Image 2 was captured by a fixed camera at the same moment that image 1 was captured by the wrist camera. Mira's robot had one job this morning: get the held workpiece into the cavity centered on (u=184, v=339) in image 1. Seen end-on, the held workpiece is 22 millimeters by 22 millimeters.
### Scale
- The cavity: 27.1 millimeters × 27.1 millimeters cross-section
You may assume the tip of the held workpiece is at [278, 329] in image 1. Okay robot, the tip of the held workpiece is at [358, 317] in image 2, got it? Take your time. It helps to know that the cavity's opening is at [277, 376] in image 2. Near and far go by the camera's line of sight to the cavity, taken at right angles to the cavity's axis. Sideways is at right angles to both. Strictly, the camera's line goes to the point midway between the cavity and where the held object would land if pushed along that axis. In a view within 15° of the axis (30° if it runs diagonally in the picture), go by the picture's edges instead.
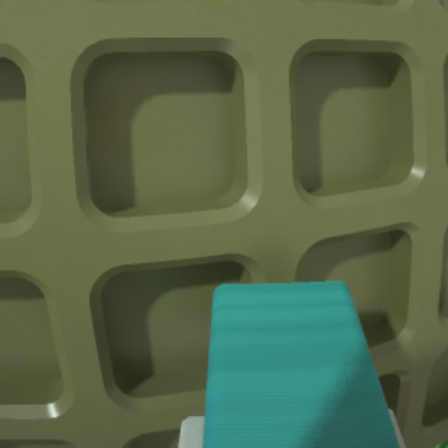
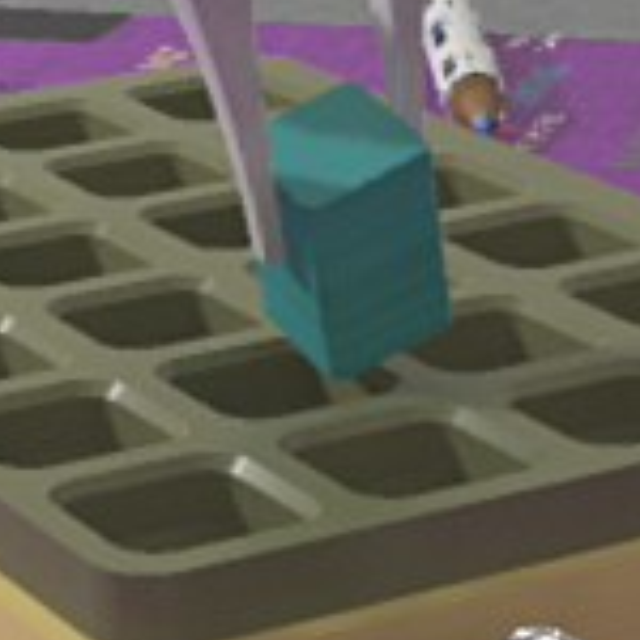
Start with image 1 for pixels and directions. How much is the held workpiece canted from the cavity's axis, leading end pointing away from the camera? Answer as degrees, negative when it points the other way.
-8
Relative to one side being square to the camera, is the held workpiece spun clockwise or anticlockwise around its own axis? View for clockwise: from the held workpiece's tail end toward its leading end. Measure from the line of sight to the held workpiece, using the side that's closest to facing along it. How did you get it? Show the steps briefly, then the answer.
Across its leading end, its midline runs from [217, 329] to [339, 326]
Square to the camera, that would run from [217, 335] to [339, 320]
So it's rolled about 7° clockwise
Answer: Clockwise
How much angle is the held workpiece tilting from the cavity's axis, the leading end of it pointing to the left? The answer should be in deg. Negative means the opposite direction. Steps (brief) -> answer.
Leading end at [278, 329]
20 mm back along its center line: [289, 424]
If it were straight, that would be at [334, 389]
The difference has a component of 55.9 px to the left
At about 7.31 px/mm, that's 55.9 / 7.31 = 7.6 mm
Its tail end leans asin(7.6 / 20) = 22° that way, so its leading end points to the right
Answer: -22
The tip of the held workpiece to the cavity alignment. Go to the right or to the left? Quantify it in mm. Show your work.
Leading end at [278, 329], cavity at [184, 339]
Gap along the axis ≈ 5.9 mm
Pushed straight in, it lands at [266, 315]
Its miss has a component of 82.4 px to the right
Scale that way ≈ 5.52 px/mm
Offset = 82.4 / 5.52 = 14.9 mm
Answer: Left, 14.9 mm
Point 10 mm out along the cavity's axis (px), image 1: [196, 368]
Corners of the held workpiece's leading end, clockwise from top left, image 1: [215, 284], [347, 280], [331, 364], [218, 367]
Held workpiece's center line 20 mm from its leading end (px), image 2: [342, 217]
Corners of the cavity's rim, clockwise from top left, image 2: [155, 367], [308, 335], [403, 384], [244, 419]
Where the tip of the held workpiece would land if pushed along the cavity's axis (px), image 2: [358, 353]
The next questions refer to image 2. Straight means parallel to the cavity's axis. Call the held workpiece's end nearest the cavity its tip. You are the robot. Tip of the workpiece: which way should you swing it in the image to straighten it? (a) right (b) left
b
